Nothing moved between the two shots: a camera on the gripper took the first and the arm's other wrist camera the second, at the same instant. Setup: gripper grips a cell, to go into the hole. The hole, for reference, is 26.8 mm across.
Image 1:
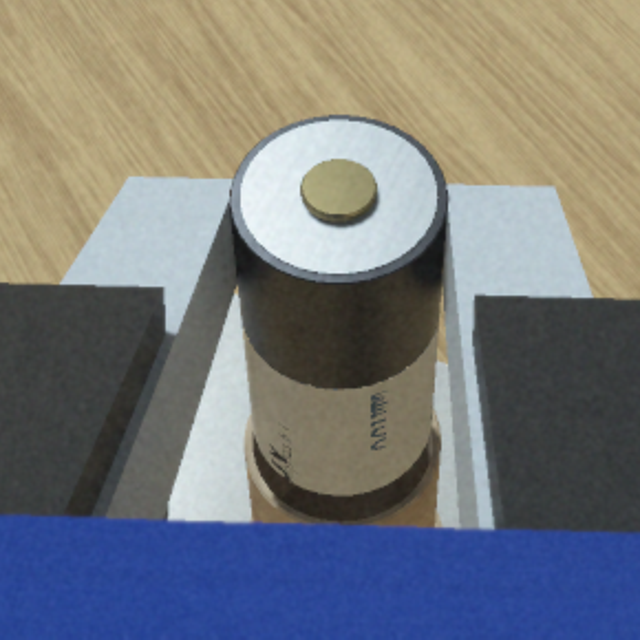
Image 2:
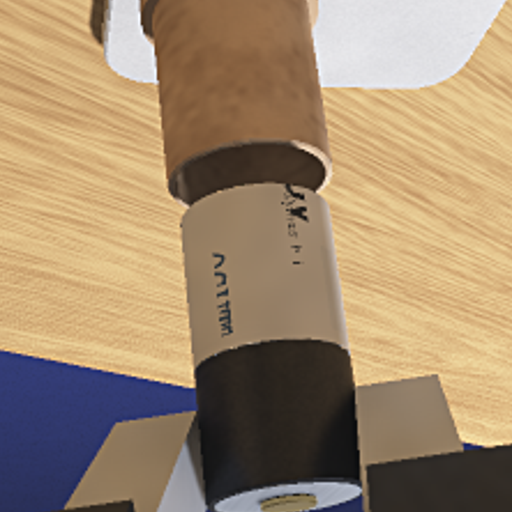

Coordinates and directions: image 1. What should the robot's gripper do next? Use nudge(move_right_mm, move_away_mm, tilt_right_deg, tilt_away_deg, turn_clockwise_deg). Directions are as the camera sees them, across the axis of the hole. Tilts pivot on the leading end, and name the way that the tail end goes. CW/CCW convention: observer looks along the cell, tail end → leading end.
nudge(0.0, 0.2, 0, 0, 0)
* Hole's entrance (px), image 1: (342,437)
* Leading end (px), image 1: (342,413)
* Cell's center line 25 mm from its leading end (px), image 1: (340,314)
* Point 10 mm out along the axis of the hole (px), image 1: (341,401)
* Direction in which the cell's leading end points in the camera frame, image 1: [-0.01, 0.69, 0.73]
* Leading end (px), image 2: (255,217)
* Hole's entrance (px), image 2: (250,182)
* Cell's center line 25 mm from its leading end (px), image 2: (270,351)
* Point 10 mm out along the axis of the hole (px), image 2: (257,233)
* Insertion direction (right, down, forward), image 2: [-0.13, -0.93, 0.33]
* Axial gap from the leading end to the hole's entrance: 7.0 mm
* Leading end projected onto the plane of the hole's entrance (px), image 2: (250,181)
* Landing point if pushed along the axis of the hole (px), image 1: (342,438)

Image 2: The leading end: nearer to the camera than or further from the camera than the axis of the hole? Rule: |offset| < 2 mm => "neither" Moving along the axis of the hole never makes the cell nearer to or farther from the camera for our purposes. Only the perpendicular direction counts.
neither
